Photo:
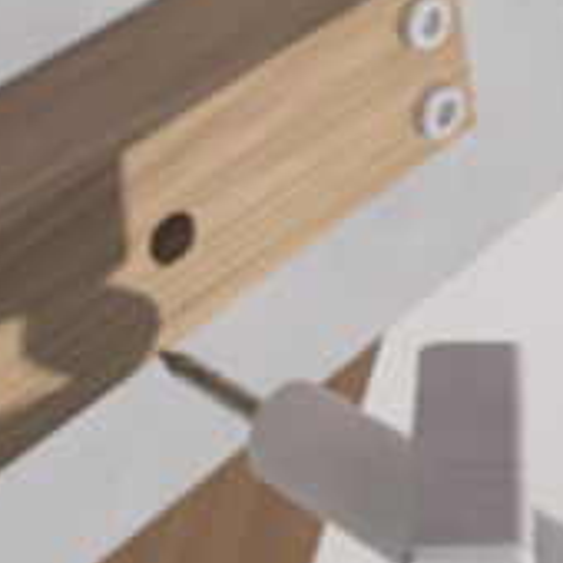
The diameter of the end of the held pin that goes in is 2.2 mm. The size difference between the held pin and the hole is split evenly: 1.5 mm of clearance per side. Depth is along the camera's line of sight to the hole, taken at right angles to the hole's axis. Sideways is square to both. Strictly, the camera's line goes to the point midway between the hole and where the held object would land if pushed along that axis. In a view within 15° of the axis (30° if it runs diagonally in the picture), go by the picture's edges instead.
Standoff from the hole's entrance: 1 mm
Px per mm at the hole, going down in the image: 11.9
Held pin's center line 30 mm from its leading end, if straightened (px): [389, 523]
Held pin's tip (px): [157, 350]
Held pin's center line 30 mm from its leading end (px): [384, 488]
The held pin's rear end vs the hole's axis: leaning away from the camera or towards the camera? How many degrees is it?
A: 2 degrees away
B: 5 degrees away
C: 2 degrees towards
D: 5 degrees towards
D
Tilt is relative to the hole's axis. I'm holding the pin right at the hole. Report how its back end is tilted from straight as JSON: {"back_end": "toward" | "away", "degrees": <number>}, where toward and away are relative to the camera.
{"back_end": "toward", "degrees": 5}
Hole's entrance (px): [172, 238]
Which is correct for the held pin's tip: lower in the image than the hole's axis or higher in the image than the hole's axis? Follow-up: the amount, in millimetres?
Lower, 8 mm
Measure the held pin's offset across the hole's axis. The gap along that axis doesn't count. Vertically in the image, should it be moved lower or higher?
Higher
